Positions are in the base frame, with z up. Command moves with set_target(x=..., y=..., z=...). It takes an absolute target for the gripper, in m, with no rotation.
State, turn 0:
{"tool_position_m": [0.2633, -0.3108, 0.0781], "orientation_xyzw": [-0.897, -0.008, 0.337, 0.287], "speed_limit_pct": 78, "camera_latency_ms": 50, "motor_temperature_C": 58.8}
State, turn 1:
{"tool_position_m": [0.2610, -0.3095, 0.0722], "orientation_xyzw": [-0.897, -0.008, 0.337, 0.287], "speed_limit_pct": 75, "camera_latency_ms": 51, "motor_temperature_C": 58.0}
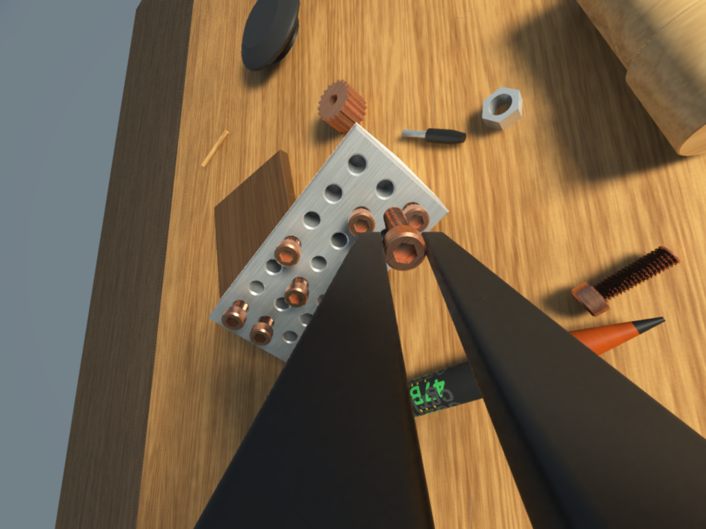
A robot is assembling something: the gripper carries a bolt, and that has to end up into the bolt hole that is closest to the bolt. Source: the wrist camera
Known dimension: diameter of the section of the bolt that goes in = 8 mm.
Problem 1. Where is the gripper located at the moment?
[0.2610, -0.3095, 0.0722]

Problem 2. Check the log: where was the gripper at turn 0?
[0.2633, -0.3108, 0.0781]
